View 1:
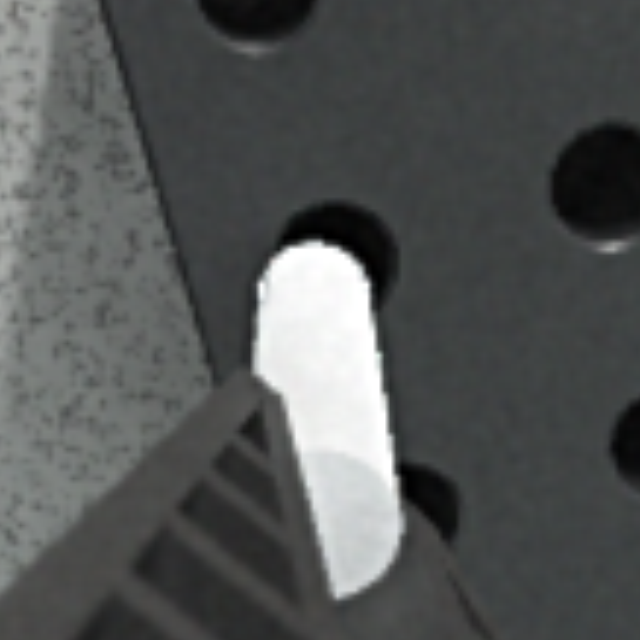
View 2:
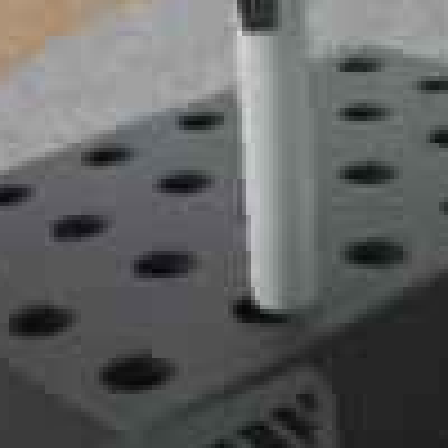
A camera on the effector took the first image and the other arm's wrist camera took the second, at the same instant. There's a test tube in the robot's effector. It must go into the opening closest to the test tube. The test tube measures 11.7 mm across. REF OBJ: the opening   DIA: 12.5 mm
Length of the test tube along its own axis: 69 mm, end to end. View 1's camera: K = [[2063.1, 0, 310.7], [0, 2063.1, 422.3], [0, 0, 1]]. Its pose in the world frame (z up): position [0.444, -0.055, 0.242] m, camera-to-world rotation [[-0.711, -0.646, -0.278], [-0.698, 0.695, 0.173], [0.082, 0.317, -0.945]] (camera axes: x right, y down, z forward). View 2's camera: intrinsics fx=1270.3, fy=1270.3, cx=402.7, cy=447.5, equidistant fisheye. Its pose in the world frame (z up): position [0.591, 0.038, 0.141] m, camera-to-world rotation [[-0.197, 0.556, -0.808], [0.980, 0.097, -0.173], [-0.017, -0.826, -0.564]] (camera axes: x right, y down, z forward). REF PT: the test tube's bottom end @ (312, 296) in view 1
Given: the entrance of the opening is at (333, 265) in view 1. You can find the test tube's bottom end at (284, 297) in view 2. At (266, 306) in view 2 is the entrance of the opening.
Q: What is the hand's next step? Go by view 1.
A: Swing the test tube's tail end 3.7 deg right and 2.3 deg away from the camera, pivoting on its leading end. Shift the test tube 3.2 mm right and 1.9 mm towards the camera. Then slide it straight in.
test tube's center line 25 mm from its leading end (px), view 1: (315, 361)
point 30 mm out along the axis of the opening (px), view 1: (363, 345)
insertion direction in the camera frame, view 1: [-0.08, -0.32, 0.94]
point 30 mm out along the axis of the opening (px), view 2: (254, 156)
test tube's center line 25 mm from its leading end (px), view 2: (278, 176)
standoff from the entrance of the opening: 2.1 mm
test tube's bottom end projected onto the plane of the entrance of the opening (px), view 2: (285, 307)
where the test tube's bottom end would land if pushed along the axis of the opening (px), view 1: (311, 291)

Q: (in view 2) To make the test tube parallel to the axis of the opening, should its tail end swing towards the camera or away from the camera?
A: away

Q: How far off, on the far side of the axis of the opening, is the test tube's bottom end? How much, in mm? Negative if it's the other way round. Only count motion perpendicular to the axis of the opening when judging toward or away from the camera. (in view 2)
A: -0.9

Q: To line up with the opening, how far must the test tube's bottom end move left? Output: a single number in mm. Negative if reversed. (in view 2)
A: +3.5

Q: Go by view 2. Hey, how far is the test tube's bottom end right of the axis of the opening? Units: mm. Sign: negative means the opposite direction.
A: +3.5
